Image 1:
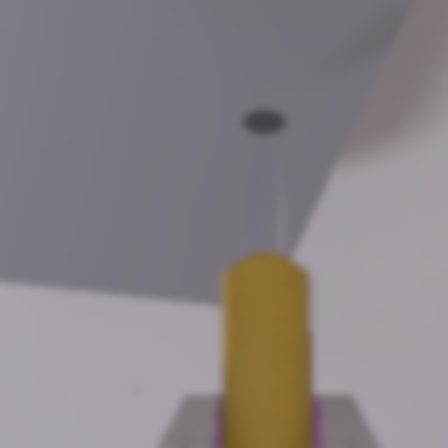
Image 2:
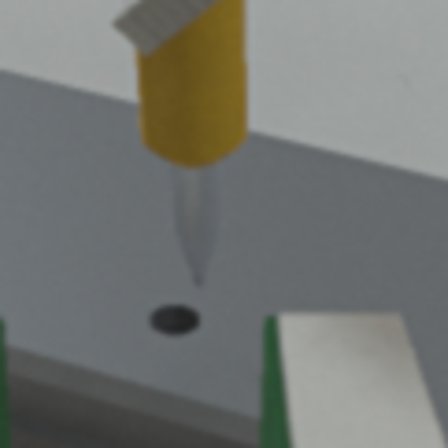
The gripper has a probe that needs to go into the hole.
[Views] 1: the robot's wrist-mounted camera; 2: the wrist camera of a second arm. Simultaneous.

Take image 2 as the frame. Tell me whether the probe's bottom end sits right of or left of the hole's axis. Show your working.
Leading end at (200, 285), hole at (174, 319)
Gap along the axis ≈ 4.7 mm
Pushed straight in, it lands at (199, 323)
Its miss has a component of 25.0 px right
Scale that way ≈ 9.9 px/mm
Offset = 25.0 / 9.9 = 2.5 mm
So: Right
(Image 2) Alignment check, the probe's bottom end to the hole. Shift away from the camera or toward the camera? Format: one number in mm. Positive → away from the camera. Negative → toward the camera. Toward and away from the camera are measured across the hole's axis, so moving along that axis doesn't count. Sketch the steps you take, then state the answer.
Image 2: leading end at (200, 285), hole at (174, 319)
Image 1: leading end at (264, 143), hole at (264, 122)
Let g be the gap along the axis, d the offset away from image 2's camera, and s the offset to the right in image 2
s ≈ 2.5 mm
In image 2 it looks 3.4 mm out along the axis: 0.79 g + 0.61 d = 3.4
In image 1 it looks 0.0 mm across the axis (right is positive): -0.98 d - 0.2 s = 0.0
Solving: g = 4.7 mm, d = -0.5 mm
So: +0.5
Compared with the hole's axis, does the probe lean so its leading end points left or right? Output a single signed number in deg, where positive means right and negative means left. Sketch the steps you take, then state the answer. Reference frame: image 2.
Leading end at (200, 285)
20 mm back along its center line: (193, 113)
If it were straight, that would be at (203, 112)
The difference has a component of 9.6 px left
At about 10.82 px/mm, that's 9.6 / 10.82 = 0.9 mm
Its back end leans asin(0.9 / 20) = 3° that way, so its leading end points right
So: +3
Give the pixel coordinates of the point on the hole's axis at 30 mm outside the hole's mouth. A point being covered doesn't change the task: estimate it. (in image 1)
(264, 345)
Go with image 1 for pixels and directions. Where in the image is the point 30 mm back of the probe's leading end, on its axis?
(268, 377)
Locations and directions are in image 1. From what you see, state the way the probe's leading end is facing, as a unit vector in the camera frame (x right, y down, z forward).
[-0.01, -0.92, 0.39]
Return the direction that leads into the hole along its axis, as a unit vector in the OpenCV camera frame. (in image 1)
[0.00, -0.90, 0.43]
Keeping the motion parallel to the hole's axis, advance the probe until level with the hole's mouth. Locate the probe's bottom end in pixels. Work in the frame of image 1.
(264, 109)
